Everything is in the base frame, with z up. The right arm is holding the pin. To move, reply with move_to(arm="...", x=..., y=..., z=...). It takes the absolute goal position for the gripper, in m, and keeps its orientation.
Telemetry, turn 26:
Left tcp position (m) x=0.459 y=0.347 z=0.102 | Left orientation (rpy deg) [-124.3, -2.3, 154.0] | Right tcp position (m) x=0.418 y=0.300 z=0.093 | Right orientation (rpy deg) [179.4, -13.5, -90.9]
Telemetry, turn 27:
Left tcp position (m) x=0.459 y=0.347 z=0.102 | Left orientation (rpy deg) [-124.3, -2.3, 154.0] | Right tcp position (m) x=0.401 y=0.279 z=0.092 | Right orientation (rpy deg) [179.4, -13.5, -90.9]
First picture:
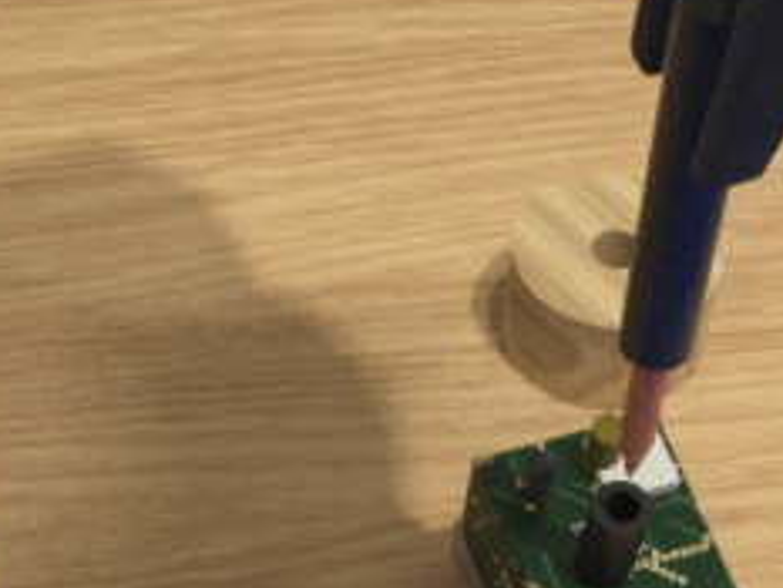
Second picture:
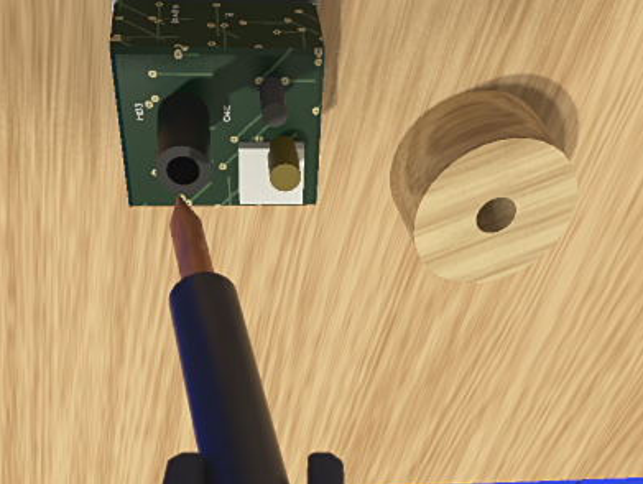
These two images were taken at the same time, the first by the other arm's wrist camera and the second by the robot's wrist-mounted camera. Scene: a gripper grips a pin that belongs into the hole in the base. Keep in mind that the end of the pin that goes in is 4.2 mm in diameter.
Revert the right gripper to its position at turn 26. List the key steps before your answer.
Now at x=0.401 y=0.279 z=0.092
Move by x=0.017 y=0.021 z=0.001
x: 0.401 + 0.017 = 0.418
y: 0.279 + 0.021 = 0.300
z: 0.092 + 0.001 = 0.093
Answer: move_to(arm="right", x=0.418, y=0.300, z=0.093)
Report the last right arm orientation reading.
[179.4, -13.5, -90.9]
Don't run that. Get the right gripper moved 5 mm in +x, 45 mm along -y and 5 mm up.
move_to(arm="right", x=0.406, y=0.234, z=0.097)
